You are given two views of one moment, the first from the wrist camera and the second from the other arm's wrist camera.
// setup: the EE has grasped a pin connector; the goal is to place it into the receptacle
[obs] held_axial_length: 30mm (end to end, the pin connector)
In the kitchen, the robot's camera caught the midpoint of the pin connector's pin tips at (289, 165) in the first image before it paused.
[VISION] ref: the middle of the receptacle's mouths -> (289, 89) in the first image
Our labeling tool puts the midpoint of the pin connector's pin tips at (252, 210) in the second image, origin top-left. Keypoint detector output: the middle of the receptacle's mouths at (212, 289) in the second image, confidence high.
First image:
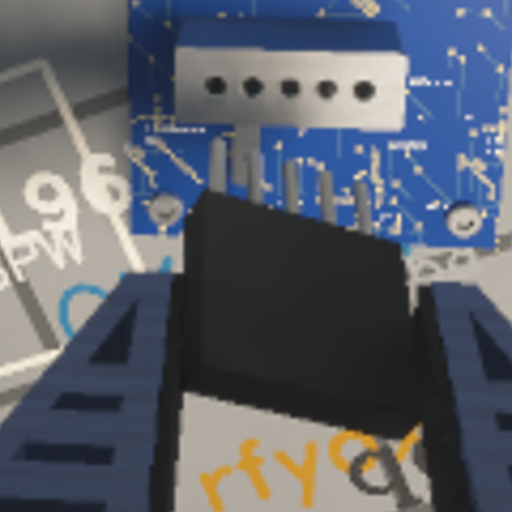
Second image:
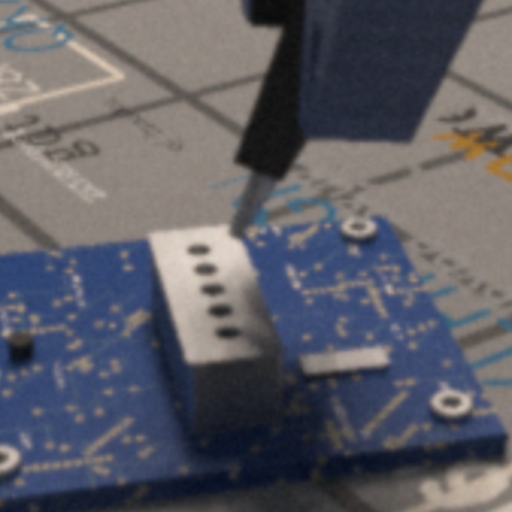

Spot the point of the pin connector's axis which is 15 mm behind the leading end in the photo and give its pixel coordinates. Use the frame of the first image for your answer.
(297, 274)

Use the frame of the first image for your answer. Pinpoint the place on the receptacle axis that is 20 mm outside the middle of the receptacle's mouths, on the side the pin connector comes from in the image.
(293, 173)

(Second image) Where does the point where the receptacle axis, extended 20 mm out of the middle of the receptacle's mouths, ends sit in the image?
(210, 142)

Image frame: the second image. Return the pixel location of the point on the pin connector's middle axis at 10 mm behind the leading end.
(280, 136)

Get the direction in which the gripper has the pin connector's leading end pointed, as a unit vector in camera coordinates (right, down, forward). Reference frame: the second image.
[-0.35, 0.87, 0.34]

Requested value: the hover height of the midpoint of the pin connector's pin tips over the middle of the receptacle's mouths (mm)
10

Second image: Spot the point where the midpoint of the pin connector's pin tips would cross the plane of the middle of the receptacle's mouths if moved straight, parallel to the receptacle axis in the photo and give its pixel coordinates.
(252, 285)

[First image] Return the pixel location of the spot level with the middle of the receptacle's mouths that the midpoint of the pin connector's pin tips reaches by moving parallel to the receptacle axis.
(287, 122)

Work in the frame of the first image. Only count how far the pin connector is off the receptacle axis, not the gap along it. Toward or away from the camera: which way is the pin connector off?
Away from the camera

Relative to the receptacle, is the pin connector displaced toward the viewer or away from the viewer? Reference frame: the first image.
Away from the viewer

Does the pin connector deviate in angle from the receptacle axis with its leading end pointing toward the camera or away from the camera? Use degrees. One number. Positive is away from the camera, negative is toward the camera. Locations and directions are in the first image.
-21

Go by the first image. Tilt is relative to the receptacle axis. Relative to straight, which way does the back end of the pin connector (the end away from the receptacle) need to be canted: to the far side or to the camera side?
Camera side

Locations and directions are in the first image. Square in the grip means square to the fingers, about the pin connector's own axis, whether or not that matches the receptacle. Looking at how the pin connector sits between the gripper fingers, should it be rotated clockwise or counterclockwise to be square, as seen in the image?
Counterclockwise

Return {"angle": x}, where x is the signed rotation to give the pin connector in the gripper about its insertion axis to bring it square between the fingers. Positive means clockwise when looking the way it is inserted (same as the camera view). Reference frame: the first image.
{"angle": -24}

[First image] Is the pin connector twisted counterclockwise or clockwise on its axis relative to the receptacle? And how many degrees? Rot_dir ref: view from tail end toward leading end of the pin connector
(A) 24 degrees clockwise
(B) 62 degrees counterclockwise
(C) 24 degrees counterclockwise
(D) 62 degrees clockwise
A
